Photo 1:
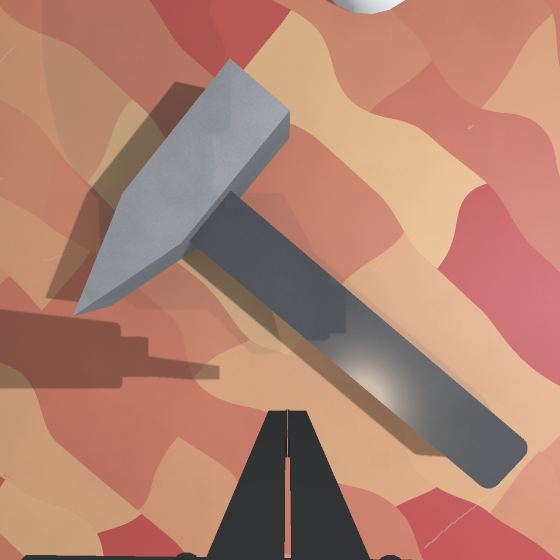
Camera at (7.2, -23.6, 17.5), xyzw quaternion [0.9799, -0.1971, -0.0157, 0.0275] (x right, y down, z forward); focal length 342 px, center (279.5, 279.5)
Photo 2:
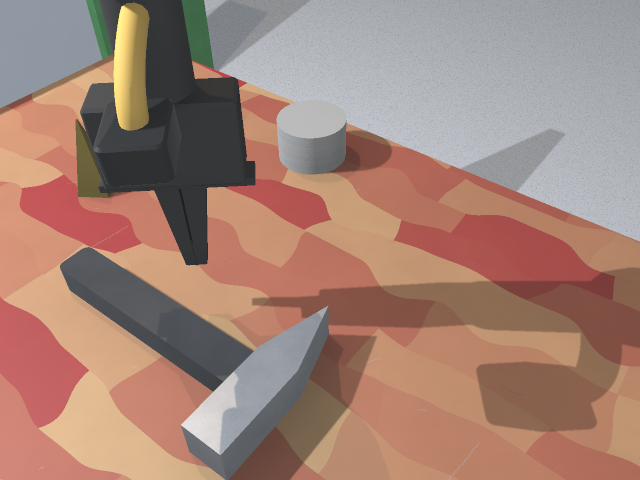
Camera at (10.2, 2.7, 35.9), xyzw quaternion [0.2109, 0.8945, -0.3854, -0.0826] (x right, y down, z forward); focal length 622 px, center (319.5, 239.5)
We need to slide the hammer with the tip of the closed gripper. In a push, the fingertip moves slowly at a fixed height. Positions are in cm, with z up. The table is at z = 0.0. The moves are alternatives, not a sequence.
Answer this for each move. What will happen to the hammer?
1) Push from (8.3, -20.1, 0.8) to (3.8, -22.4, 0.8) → It slides, and turns clockwise by about 30° (seen from above).
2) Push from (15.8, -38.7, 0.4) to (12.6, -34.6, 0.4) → It slides along with almost no turn.
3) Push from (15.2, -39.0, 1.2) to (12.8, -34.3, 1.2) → It slides along with almost no turn.
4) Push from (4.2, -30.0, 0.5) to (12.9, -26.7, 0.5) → It slides, and turns counterclockwise by about 30° (seen from above).
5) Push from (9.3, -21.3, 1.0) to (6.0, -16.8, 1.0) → It slides, and turns counterclockwise by about 30° (seen from above).
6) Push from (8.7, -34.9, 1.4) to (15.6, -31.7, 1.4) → It slides, and turns counterclockwise by about 20° (seen from above).
